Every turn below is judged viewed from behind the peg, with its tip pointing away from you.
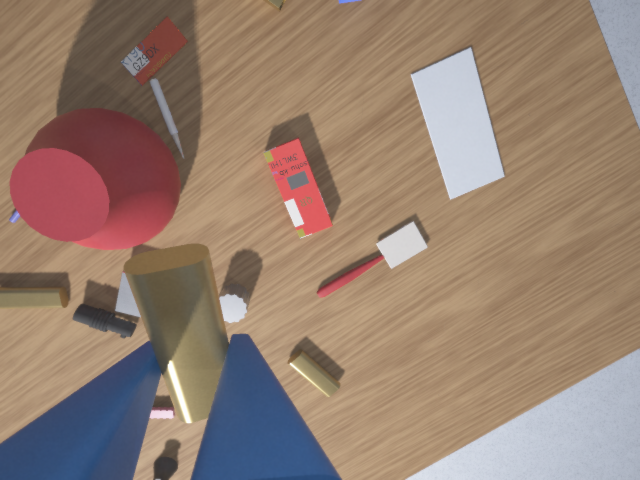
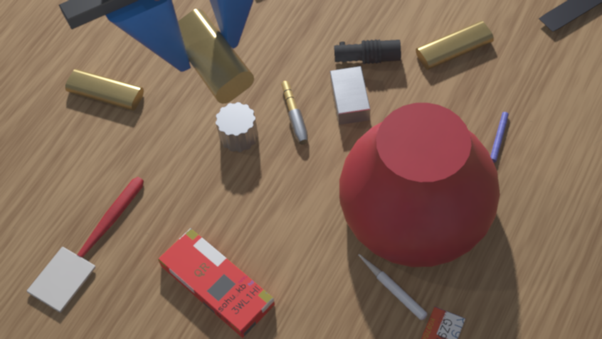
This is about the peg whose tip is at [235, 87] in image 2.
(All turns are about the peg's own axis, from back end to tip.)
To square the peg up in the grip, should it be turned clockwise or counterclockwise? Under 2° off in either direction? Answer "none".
Counterclockwise
